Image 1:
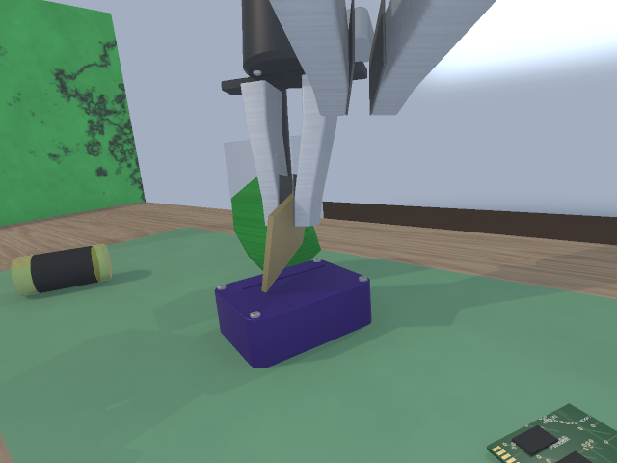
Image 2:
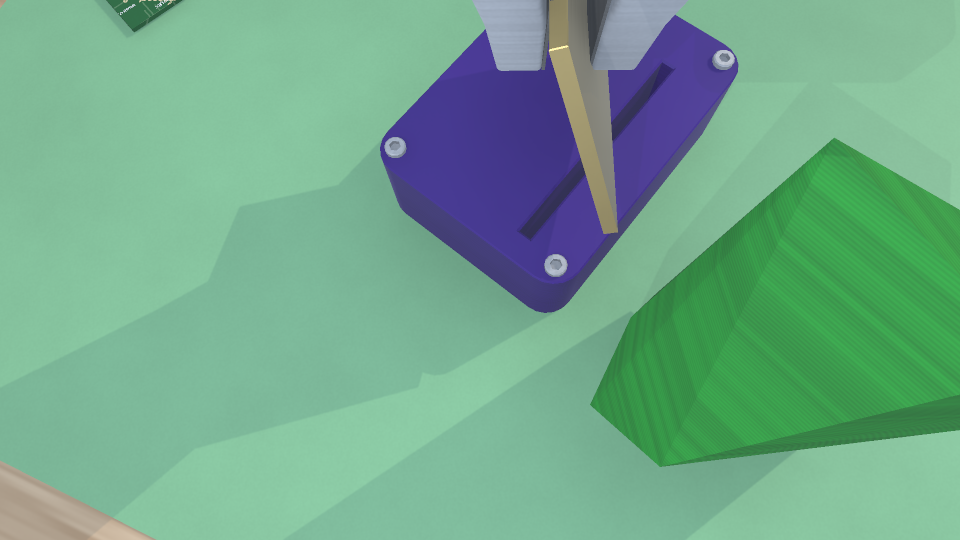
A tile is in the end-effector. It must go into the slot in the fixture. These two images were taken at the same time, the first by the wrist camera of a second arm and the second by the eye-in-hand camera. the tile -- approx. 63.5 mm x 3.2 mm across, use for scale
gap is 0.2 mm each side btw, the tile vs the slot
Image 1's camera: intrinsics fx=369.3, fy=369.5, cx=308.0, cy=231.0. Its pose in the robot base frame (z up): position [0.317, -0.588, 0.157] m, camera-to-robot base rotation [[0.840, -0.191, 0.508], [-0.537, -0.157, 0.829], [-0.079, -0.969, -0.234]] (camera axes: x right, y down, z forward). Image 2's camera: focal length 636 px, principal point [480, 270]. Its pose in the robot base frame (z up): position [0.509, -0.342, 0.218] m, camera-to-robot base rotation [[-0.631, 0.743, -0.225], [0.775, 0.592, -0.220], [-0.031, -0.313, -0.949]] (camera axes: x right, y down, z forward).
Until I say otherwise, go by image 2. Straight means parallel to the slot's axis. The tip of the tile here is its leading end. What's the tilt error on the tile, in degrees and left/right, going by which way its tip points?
20° right
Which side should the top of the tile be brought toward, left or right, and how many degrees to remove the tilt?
Right, 20°
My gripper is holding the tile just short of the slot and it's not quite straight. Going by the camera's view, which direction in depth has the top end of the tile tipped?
Away from the camera
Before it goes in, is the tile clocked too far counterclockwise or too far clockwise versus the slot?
counterclockwise
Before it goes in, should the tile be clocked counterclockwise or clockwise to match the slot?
clockwise
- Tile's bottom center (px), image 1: [284, 264]
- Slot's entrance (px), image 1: [285, 276]
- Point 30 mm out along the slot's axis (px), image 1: [281, 234]
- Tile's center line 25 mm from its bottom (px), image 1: [287, 234]
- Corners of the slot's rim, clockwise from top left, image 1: [241, 288], [322, 264], [324, 265], [243, 289]
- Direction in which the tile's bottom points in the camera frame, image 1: [-0.13, 0.85, 0.52]
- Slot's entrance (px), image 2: [599, 145]
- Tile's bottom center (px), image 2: [605, 128]
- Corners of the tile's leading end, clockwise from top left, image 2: [594, 44], [606, 41], [618, 232], [603, 234]
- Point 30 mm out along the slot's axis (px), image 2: [620, 77]
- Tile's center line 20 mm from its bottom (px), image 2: [590, 68]
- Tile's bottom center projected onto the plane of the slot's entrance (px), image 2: [600, 145]
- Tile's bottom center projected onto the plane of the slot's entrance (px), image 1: [285, 276]
